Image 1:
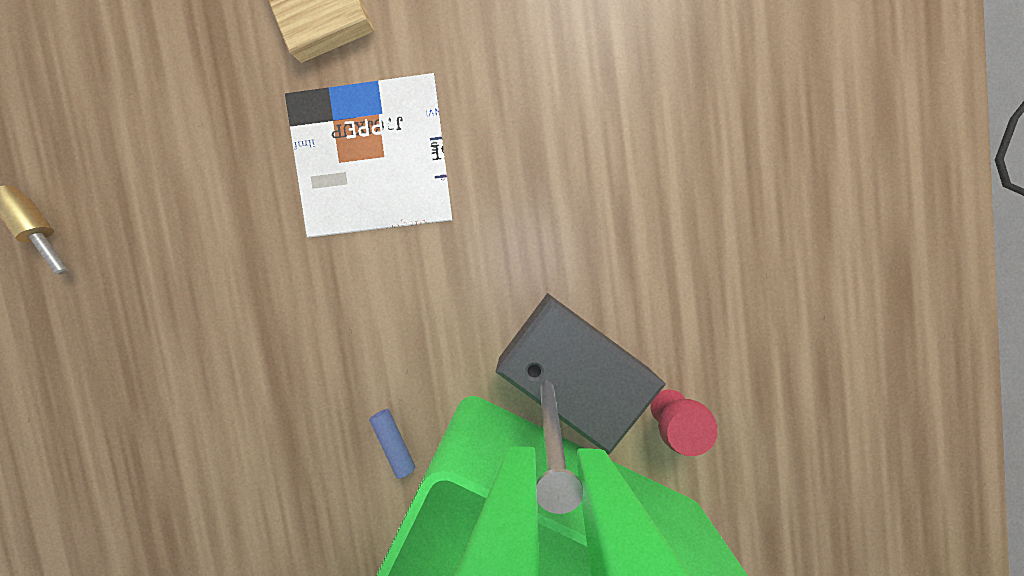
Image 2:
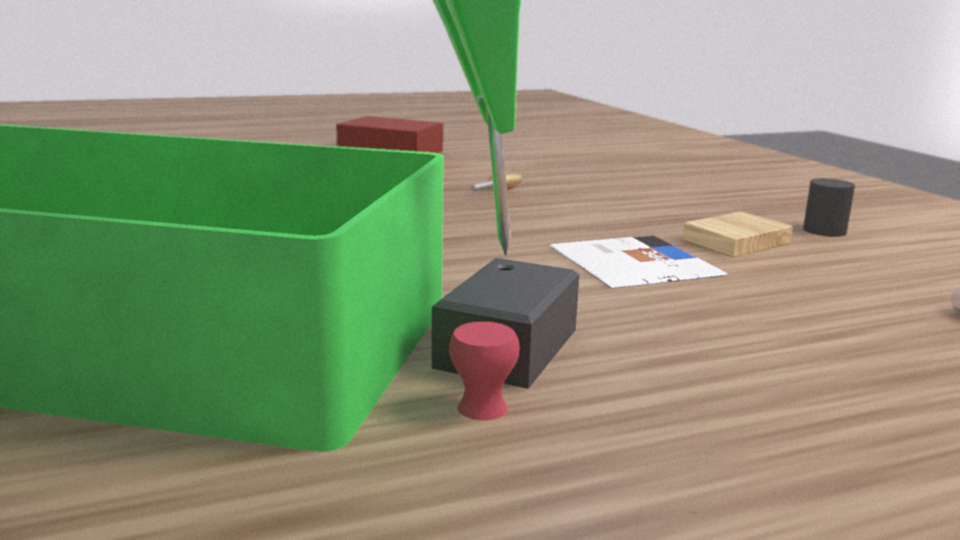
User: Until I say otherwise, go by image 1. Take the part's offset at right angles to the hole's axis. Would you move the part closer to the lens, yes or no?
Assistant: Yes
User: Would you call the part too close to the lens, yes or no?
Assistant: No
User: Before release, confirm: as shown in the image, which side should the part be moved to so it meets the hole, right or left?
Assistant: Left
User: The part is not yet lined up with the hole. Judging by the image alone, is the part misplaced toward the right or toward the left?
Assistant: Toward the right
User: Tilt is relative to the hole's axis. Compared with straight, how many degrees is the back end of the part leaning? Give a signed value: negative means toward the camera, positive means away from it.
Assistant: +7°
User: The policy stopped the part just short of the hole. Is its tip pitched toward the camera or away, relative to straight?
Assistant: Its tip is pitched toward the camera.
